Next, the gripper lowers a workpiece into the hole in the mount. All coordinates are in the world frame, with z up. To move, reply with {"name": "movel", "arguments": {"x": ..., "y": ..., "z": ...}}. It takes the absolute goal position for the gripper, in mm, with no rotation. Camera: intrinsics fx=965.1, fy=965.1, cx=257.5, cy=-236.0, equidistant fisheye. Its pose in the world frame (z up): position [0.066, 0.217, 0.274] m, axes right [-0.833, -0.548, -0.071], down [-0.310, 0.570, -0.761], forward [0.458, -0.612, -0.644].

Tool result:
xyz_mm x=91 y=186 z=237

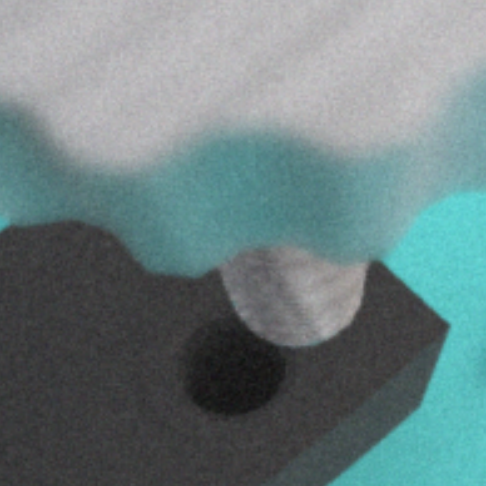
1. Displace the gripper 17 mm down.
{"name": "movel", "arguments": {"x": 91, "y": 186, "z": 220}}
